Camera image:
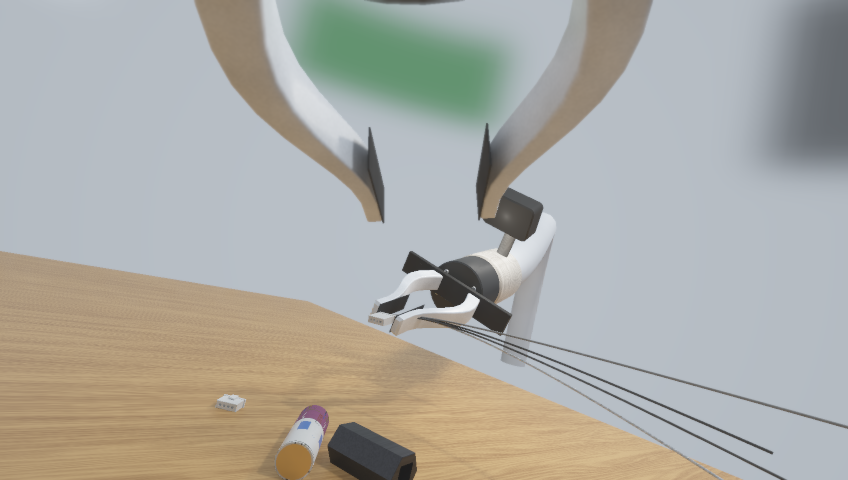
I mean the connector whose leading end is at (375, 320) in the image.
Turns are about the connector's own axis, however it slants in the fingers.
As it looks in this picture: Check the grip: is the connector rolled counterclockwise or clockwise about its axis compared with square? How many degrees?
22.0 deg counterclockwise
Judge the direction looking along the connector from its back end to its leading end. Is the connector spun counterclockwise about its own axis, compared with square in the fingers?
no
